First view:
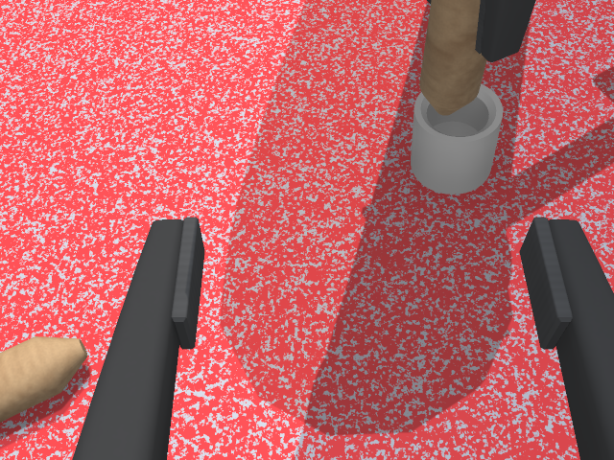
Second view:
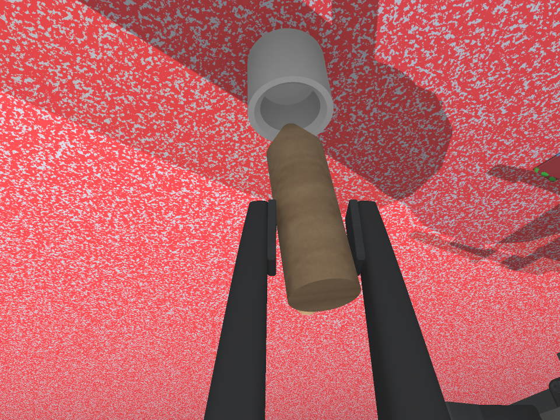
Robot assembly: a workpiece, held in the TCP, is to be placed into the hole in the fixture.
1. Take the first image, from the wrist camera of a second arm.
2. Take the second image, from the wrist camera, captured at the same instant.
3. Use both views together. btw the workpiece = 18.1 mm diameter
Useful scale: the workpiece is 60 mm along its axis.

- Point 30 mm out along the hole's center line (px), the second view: [297, 182]
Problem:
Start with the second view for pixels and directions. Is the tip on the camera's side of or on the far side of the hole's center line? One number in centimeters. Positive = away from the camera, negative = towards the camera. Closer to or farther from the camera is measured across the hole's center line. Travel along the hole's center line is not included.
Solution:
0.50
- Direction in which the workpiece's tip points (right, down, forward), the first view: [0.04, 0.51, 0.86]
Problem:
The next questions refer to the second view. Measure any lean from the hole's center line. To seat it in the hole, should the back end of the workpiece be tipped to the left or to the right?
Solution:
left
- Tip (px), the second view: [290, 130]
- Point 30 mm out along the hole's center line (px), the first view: [468, 35]
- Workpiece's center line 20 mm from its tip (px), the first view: [453, 63]
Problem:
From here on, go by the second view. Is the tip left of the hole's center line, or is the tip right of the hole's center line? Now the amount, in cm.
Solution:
Left, 0.08 cm
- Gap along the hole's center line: 0.26 cm
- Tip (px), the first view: [444, 108]
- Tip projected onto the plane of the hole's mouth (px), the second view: [289, 124]
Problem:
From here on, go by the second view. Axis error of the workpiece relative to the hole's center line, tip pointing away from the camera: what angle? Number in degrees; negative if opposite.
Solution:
0
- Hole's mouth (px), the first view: [458, 109]
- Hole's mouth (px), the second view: [290, 112]
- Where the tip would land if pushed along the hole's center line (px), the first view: [444, 114]
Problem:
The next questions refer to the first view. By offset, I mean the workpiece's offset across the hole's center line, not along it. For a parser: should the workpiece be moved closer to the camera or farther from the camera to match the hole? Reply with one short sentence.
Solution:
It should be moved farther from the camera.
